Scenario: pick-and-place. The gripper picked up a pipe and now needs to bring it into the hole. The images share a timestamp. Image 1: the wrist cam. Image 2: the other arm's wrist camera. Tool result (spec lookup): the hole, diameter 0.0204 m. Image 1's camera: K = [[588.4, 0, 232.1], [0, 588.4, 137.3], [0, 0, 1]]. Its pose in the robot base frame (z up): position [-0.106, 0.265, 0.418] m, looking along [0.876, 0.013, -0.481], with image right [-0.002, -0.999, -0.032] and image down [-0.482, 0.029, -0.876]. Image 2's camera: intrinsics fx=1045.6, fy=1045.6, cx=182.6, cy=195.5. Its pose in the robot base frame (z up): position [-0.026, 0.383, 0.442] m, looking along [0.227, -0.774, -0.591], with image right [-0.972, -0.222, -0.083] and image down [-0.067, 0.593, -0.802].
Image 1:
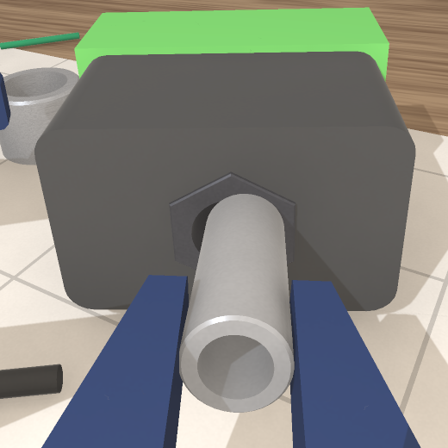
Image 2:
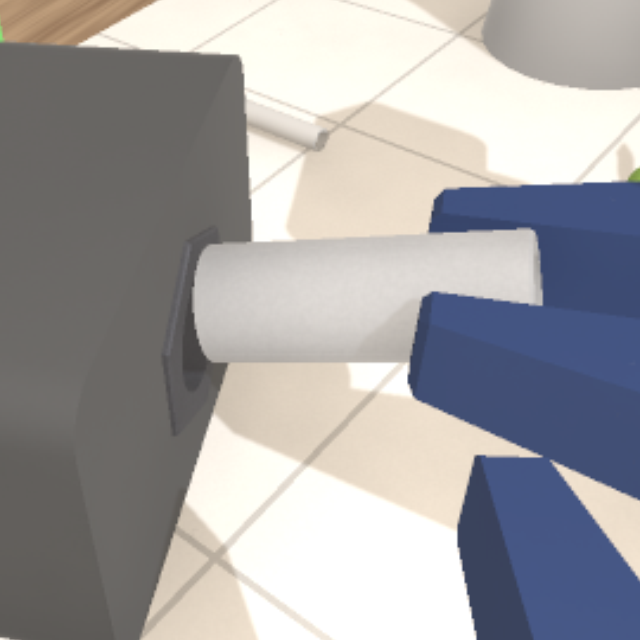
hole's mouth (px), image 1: (233, 234)
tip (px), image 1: (244, 230)
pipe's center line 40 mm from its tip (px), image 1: (237, 334)
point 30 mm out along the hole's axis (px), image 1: (227, 329)
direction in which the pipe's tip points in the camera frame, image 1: [0.05, -0.30, 0.95]
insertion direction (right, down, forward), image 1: [0.04, -0.48, 0.88]
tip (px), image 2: (215, 303)
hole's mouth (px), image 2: (199, 327)
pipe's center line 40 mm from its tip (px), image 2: (476, 296)
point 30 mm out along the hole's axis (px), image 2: (392, 352)
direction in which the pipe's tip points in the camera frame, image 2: [-0.93, 0.06, 0.37]
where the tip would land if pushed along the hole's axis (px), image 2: (203, 301)
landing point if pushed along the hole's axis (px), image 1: (245, 224)

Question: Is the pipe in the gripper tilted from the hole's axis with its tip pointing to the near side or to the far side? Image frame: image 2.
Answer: far side

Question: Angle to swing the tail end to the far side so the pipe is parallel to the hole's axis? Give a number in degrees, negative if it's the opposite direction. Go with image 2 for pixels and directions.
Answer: 8

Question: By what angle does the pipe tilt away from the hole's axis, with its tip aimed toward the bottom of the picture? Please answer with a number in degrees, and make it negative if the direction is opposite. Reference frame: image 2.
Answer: 8

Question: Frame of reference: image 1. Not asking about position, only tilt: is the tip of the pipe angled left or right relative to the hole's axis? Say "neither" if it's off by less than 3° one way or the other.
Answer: neither
